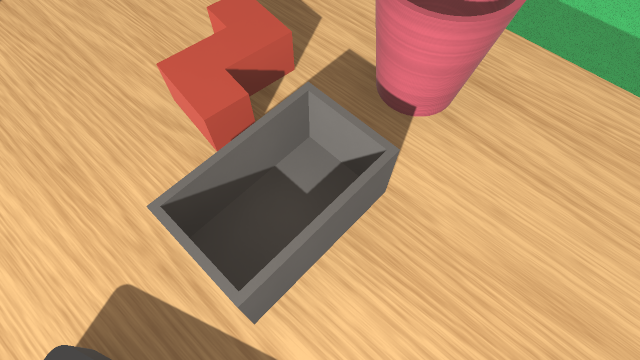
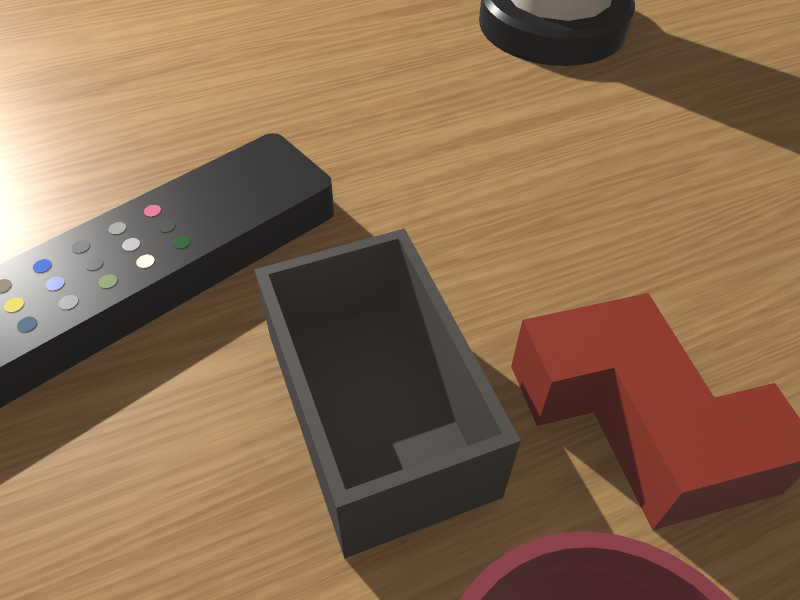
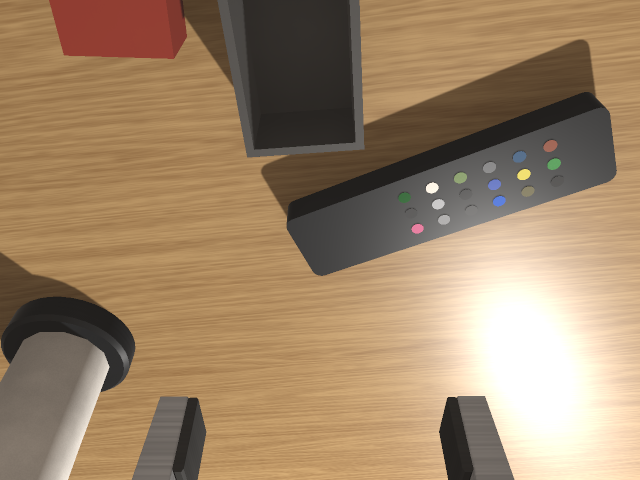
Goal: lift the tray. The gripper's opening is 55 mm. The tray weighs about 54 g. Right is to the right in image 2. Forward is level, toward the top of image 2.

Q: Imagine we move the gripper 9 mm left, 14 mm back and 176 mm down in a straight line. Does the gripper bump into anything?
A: No
